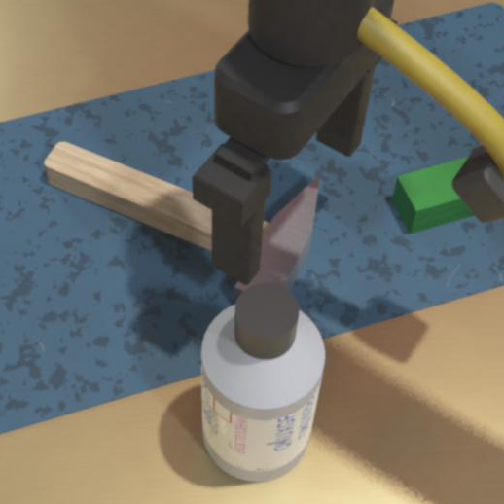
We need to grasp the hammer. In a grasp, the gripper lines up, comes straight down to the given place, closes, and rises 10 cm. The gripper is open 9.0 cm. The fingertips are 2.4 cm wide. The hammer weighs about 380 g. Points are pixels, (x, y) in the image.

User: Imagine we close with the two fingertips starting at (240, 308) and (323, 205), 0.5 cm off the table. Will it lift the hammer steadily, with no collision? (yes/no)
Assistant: no
